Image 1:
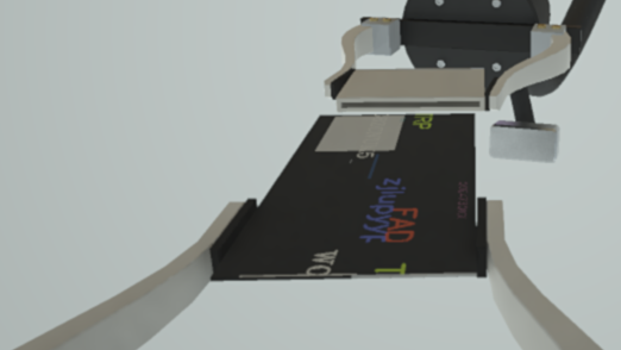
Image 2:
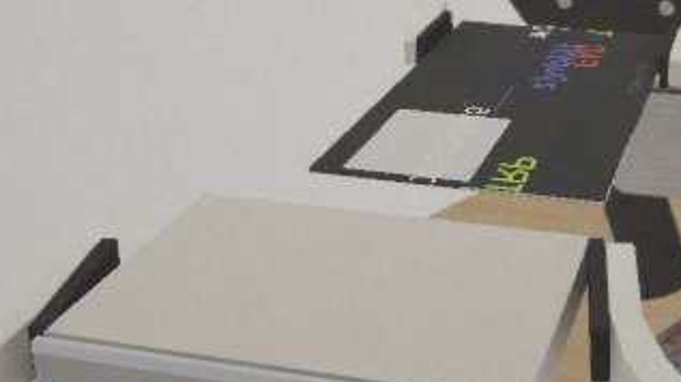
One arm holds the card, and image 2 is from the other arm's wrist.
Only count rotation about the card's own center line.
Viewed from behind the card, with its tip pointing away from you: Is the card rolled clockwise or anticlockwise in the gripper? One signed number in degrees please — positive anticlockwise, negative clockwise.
0

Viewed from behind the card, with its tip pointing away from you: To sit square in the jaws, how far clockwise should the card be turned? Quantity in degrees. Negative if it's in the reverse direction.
0
